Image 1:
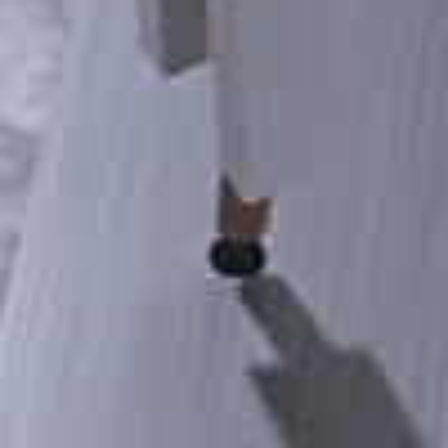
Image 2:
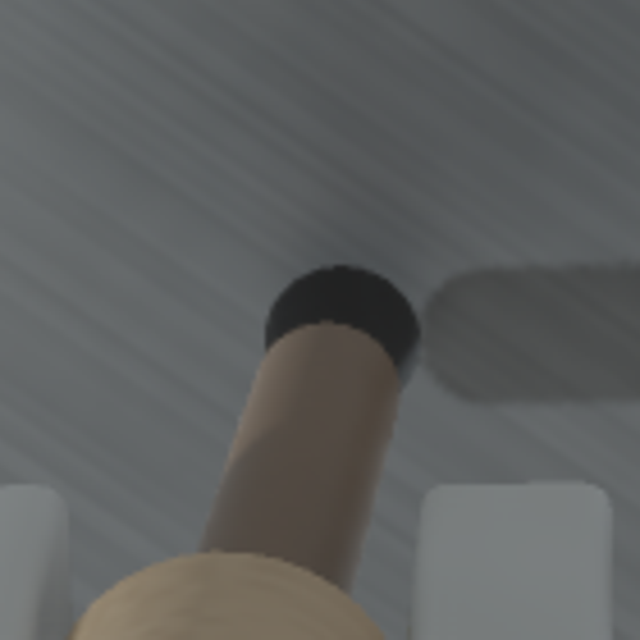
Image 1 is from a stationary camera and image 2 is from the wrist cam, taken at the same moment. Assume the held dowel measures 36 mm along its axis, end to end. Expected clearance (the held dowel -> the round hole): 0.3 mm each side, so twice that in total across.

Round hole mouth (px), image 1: (237, 256)
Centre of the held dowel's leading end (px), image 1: (241, 223)
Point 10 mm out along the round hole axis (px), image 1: (244, 191)
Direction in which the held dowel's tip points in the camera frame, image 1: [-0.01, 0.58, 0.81]
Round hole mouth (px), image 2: (342, 341)
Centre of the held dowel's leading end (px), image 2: (327, 393)
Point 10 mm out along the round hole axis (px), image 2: (311, 446)
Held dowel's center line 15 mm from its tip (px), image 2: (275, 567)
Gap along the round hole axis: 5.2 mm
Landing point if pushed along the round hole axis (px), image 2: (343, 340)
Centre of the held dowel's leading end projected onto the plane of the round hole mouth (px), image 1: (237, 256)
